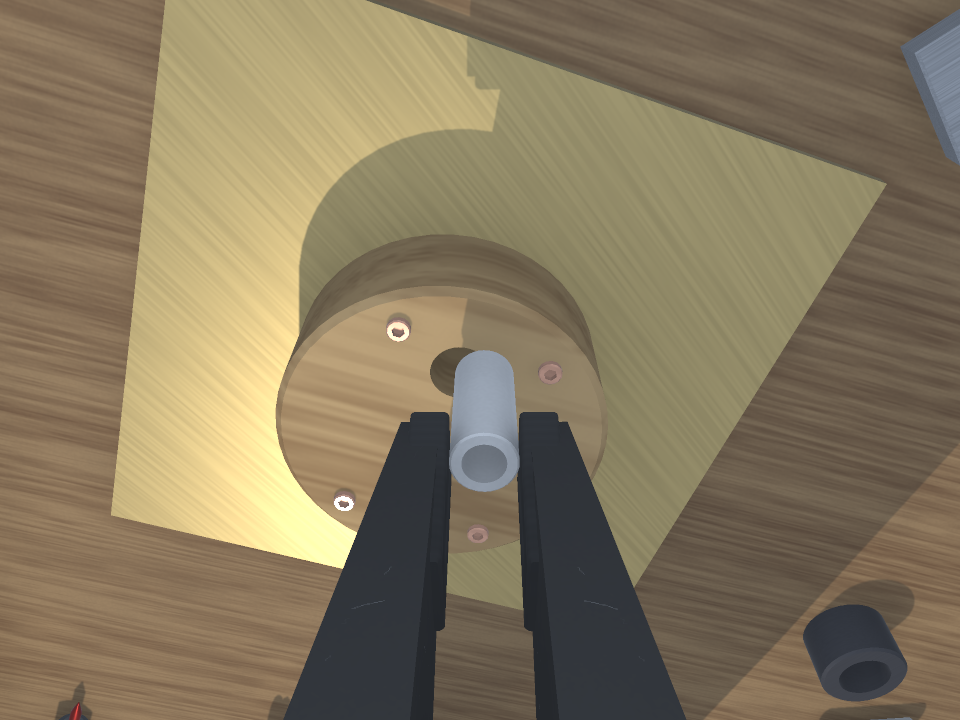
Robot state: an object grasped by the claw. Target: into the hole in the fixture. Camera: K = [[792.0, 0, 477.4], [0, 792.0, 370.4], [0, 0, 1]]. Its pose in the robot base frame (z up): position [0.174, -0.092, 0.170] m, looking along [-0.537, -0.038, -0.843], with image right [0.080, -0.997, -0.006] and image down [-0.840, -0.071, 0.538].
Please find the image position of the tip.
(484, 376)
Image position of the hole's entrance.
(459, 373)
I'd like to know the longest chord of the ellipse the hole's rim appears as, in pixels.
60 px
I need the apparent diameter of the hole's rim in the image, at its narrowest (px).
50 px
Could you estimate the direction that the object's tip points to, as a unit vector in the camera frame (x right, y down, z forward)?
[0.01, -0.46, 0.89]
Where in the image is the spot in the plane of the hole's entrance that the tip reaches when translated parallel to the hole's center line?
(484, 358)
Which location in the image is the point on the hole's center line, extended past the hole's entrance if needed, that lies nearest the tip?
(459, 391)
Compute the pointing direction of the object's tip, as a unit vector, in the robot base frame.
[-0.09, -0.01, -1.00]
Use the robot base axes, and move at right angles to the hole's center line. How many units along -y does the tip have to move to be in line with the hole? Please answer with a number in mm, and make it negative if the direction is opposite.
-4.7
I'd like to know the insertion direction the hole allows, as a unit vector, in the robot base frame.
[0.00, 0.00, -1.00]
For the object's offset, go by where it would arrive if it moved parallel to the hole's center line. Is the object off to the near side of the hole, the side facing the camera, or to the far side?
near
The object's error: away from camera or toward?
Toward the camera.
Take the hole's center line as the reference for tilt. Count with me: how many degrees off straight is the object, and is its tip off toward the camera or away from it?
5.1 degrees, away from the camera.
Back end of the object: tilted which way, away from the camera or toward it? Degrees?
Toward the camera, 5.1°
